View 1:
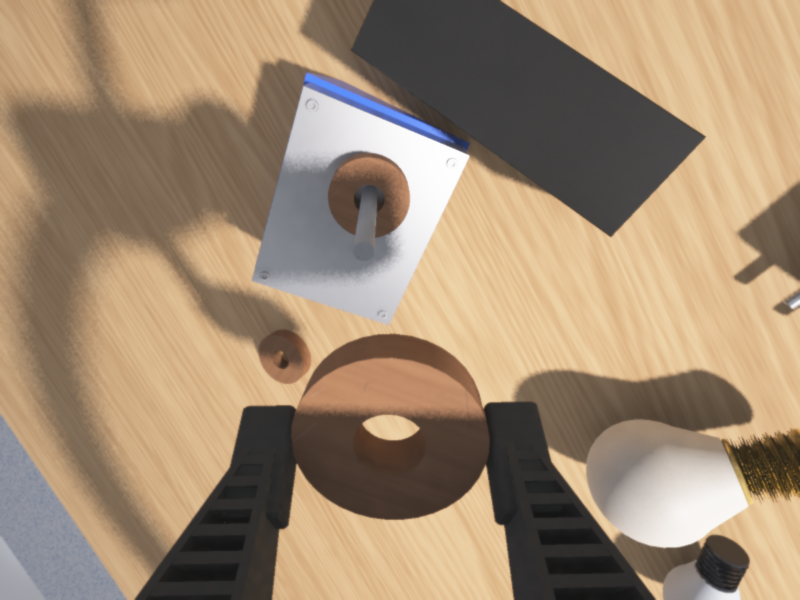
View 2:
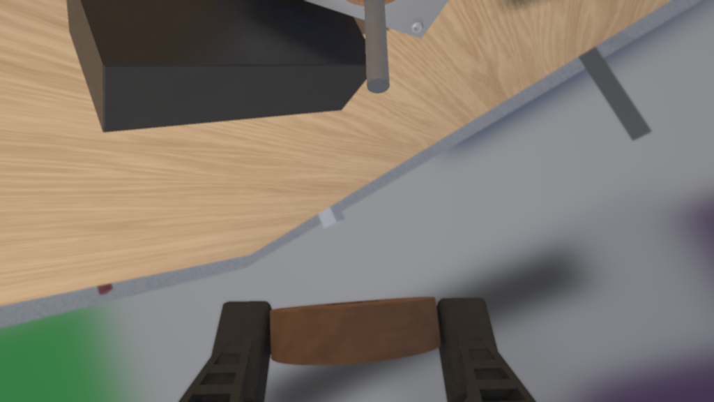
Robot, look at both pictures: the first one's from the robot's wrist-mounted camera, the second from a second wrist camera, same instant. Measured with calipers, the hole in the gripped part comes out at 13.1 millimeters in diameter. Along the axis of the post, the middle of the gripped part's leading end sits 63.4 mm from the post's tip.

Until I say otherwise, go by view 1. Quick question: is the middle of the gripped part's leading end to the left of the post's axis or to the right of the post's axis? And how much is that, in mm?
Right, 8.5 mm

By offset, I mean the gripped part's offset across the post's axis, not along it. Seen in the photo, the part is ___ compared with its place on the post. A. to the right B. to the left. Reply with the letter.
A

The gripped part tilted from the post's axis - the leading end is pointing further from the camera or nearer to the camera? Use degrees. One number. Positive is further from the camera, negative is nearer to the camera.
9

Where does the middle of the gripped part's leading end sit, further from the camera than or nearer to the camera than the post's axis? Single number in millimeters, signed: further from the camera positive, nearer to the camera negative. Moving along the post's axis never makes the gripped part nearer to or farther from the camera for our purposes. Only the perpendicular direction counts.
5.7

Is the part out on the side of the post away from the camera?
Yes

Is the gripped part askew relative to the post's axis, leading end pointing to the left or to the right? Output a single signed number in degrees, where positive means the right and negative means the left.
4

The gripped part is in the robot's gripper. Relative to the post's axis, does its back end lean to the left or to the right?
Left
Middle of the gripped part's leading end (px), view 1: (391, 413)
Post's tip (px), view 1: (363, 251)
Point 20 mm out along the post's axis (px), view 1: (360, 281)
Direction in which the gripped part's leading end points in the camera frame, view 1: [0.05, -0.35, 0.94]
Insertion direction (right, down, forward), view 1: [-0.02, -0.50, 0.87]
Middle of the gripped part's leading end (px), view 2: (353, 302)
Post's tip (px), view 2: (378, 86)
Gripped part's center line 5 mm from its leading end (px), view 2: (354, 326)
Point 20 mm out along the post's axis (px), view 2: (381, 144)
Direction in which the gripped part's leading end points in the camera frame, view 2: [-0.08, -0.97, 0.23]
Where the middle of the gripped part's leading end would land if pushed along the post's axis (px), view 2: (350, 71)
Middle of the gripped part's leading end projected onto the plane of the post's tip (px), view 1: (389, 268)

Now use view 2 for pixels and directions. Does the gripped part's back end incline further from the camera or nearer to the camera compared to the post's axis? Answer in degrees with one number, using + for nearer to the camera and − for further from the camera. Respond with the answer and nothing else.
-10

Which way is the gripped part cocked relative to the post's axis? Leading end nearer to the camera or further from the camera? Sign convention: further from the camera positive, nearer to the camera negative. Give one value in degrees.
-10

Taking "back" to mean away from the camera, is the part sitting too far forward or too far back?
too far forward

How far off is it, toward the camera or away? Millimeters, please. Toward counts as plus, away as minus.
+6.6 mm
